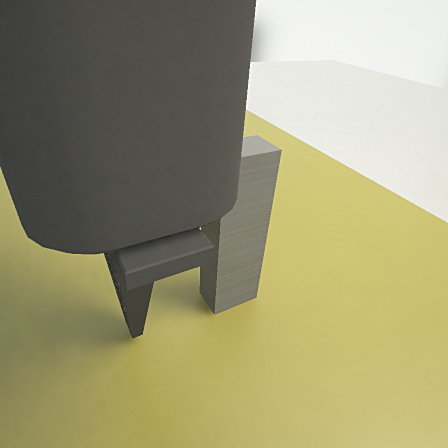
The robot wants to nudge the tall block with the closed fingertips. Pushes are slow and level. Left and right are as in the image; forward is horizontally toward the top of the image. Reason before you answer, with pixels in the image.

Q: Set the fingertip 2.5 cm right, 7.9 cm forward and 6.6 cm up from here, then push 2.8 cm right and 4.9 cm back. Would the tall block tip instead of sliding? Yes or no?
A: Center of mass: [234, 232]
Path: [190, 158] to [236, 201]
The push is 7.0 cm up, and the edge of the base is 1.0 cm past the center of mass.
Tipping takes table friction over about 0.1, and most tables have more.
Answer: Yes
